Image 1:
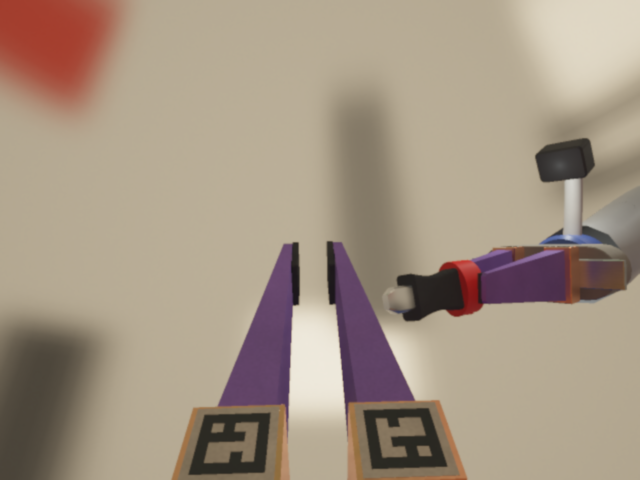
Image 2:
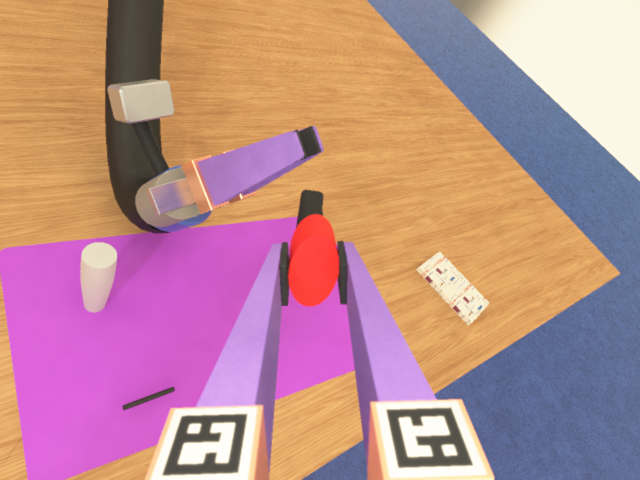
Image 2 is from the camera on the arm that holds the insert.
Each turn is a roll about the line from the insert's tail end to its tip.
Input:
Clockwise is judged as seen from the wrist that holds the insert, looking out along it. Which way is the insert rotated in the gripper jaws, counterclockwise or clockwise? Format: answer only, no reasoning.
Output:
clockwise
